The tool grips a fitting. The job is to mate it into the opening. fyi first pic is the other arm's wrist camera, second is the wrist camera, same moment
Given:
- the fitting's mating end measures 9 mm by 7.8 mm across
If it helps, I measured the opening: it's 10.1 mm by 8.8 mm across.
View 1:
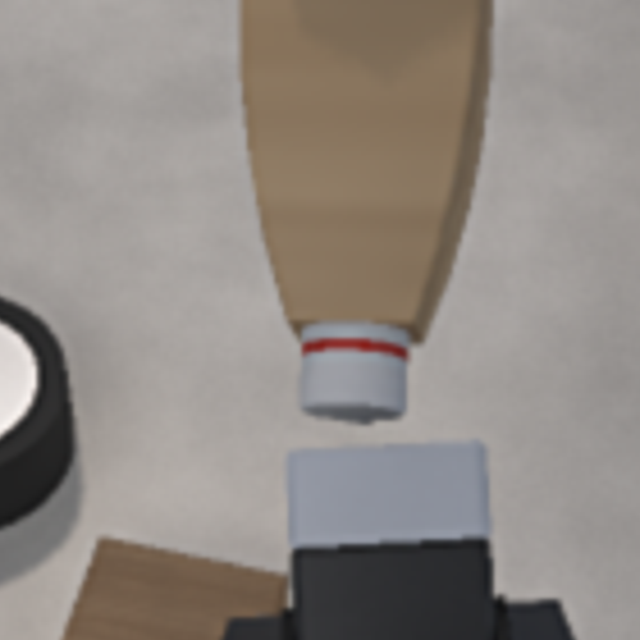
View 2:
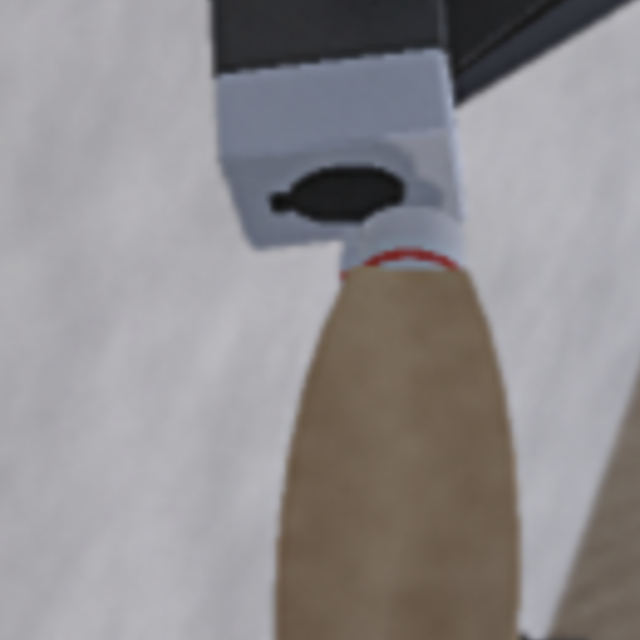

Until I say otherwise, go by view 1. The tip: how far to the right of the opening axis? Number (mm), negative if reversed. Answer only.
-2.3
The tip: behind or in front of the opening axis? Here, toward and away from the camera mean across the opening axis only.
in front
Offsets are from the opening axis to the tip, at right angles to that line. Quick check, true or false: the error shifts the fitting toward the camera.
True
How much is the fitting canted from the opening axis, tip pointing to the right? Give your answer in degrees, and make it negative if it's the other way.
-6
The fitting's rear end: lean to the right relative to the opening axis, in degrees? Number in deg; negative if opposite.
6
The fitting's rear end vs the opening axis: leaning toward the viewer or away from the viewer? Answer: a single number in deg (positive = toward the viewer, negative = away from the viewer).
-6
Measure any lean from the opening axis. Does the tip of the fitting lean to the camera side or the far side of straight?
It leans to the camera side, by 6°.
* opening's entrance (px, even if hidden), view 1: (385, 450)
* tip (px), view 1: (352, 412)
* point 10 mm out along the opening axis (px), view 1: (378, 316)
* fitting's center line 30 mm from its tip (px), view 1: (371, 16)
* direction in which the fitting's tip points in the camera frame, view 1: [-0.03, 0.99, -0.17]
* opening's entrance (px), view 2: (346, 195)
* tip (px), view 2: (412, 234)
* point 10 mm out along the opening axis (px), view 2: (357, 316)
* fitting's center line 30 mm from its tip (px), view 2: (401, 603)
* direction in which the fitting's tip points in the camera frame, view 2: [0.00, -0.87, 0.49]
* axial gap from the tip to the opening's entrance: 2.6 mm
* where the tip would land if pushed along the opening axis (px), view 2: (409, 203)
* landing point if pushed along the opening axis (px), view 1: (354, 448)
